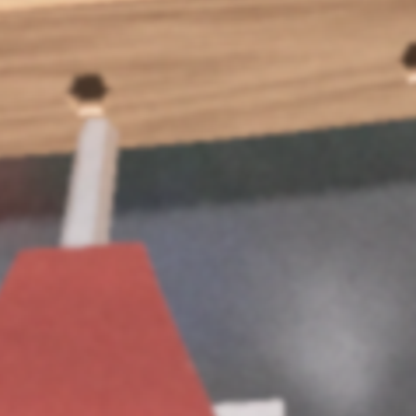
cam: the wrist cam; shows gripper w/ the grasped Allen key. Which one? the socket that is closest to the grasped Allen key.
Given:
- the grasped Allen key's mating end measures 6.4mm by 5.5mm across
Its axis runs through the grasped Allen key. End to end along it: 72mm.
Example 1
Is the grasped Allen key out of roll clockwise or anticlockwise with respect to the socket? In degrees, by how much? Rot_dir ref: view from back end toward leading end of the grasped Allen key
1 degree anticlockwise

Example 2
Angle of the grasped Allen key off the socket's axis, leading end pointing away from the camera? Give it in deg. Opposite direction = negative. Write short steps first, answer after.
If it were straight, the grasped Allen key would be seen about 22° from end-on
It's seen about 29° from end-on
Its back end leans 29 - 22 = 7° further from the camera, so its leading end points nearer to the camera
Final answer: -7

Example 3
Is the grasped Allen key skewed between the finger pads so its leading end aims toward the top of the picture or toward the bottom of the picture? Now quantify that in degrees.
7 degrees up

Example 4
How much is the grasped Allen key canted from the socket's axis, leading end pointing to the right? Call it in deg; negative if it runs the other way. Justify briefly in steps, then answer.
Leading end at [98, 132]
20 mm back along its center line: [90, 200]
If it were straight, that would be at [98, 184]
The difference has a component of 8.5 px to the left
At about 6.99 px/mm, that's 8.5 / 6.99 = 1.2 mm
Its back end leans asin(1.2 / 20) = 3° that way, so its leading end points to the right
Final answer: 3
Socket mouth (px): [88, 94]
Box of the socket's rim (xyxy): [69, 77, 107, 110]
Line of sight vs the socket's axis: 20 degrees
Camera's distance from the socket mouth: 19.4 cm
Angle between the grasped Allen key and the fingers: 8 degrees
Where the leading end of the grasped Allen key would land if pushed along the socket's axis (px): [99, 96]
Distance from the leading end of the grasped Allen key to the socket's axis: 1.8 mm
